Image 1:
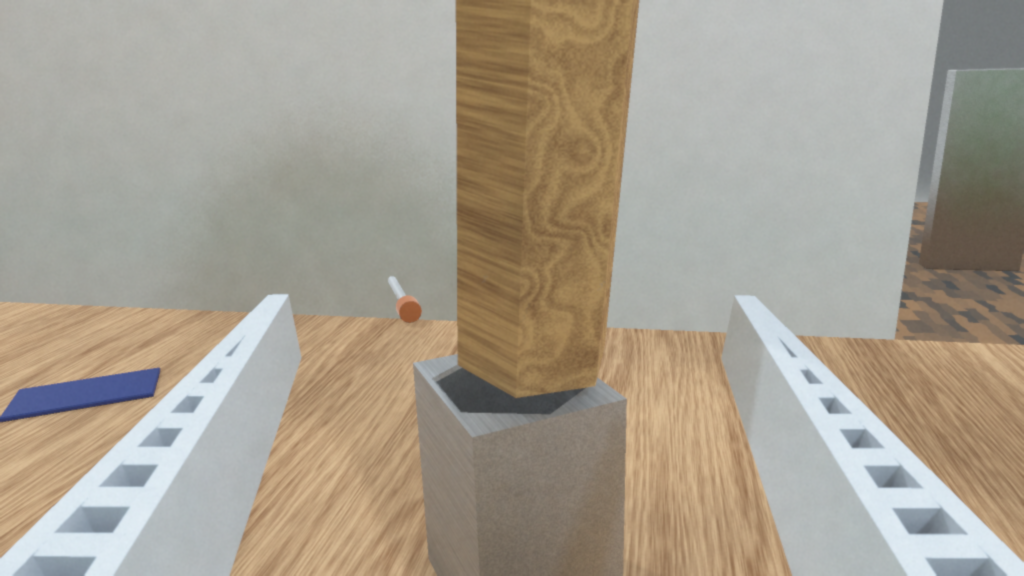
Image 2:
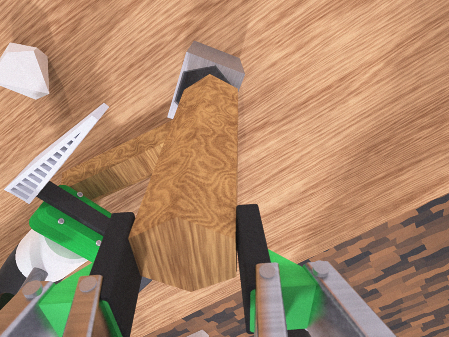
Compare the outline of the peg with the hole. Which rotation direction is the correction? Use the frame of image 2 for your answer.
Clockwise
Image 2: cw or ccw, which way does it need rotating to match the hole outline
cw
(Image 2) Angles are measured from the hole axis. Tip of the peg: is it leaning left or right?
Right.
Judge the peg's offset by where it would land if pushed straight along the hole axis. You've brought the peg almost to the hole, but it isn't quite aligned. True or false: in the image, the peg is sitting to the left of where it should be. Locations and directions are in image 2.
False
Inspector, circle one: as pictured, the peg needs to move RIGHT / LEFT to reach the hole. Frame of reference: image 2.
Left
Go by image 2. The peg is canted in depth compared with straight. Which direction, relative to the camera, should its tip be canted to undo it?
Away from the camera
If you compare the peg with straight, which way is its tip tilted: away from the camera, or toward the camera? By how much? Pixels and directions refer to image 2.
Toward the camera, 8 degrees
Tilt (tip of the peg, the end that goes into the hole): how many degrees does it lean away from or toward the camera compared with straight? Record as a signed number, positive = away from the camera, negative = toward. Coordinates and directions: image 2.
-8°
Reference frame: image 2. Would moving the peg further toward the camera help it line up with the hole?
Yes
